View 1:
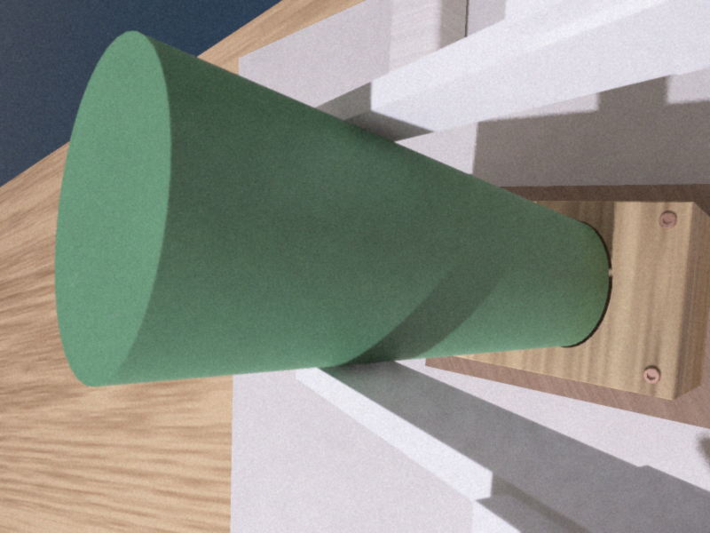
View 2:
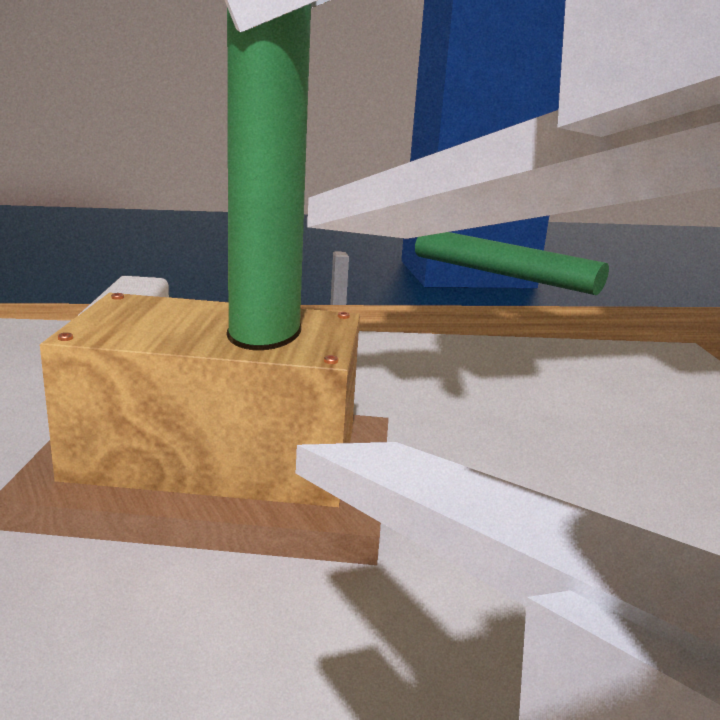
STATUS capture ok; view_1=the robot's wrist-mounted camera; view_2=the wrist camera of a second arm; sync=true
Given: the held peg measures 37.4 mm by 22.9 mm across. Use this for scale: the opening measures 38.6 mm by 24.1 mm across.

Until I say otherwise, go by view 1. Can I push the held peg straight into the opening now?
Yes. It's lined up and straight, so push it straight in.
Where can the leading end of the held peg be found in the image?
(568, 283)
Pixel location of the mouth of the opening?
(569, 283)
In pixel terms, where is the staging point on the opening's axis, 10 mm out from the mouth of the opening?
(558, 282)
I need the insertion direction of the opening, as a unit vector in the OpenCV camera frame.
[0.63, 0.07, 0.77]
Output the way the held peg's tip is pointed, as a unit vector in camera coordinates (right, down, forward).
[0.63, 0.08, 0.77]
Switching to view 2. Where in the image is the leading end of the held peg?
(264, 325)
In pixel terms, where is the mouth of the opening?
(264, 329)
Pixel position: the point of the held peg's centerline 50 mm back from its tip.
(267, 171)
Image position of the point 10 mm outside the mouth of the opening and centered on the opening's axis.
(265, 300)
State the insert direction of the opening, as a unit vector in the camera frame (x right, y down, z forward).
[-0.07, 0.92, 0.38]
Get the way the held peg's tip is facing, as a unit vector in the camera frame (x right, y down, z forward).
[-0.07, 0.92, 0.38]
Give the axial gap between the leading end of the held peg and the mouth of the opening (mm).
1.5 mm
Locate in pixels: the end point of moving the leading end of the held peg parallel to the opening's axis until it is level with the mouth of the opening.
(264, 329)
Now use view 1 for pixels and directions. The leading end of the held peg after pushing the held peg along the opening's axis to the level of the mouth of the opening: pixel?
(569, 283)
